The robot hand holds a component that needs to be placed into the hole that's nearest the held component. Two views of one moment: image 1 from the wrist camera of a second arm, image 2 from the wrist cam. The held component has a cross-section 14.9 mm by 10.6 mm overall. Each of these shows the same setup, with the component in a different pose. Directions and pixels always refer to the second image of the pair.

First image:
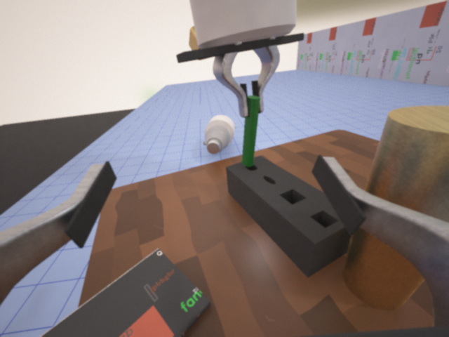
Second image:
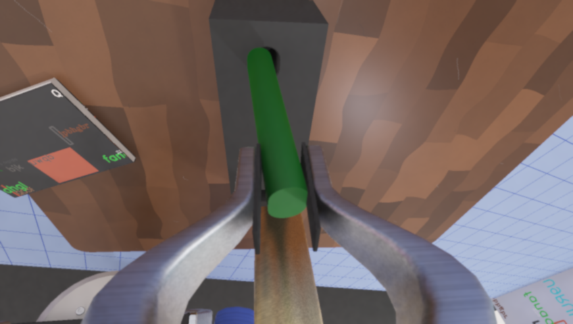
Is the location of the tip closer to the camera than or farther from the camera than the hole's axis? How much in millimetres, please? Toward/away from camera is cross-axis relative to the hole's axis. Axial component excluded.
Closer, 2.6 mm

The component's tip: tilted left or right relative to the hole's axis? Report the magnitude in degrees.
Left, 4 degrees

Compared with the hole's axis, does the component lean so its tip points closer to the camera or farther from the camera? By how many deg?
Closer, 5 degrees

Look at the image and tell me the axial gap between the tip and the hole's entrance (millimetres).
5.1 mm

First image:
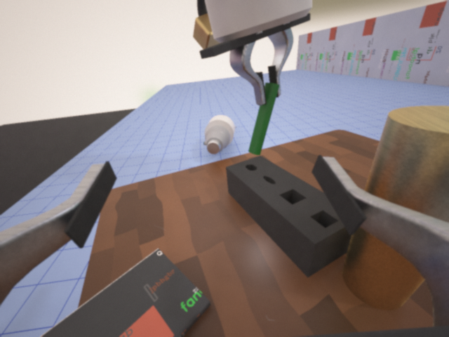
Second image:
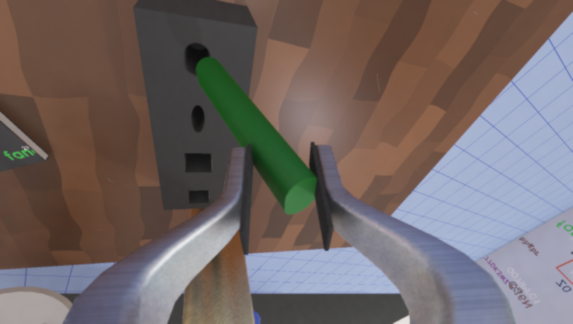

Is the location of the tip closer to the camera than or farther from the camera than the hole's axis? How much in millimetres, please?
Closer, 1.2 mm

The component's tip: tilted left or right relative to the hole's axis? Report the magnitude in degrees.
Left, 18 degrees

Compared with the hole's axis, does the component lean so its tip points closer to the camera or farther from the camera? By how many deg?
Closer, 1 degree

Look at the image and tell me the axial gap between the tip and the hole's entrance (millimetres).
16.1 mm

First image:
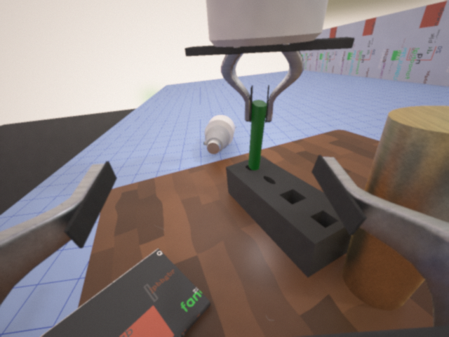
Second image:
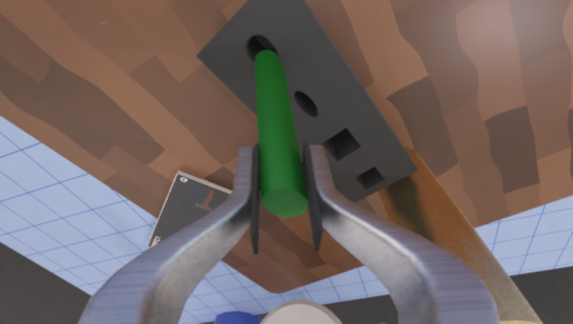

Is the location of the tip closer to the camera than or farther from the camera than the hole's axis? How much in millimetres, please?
Farther, 3.4 mm

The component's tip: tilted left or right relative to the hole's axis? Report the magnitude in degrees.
Left, 8 degrees

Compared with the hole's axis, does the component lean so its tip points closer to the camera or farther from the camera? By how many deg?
Closer, 9 degrees

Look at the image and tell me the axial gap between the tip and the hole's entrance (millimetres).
4.0 mm
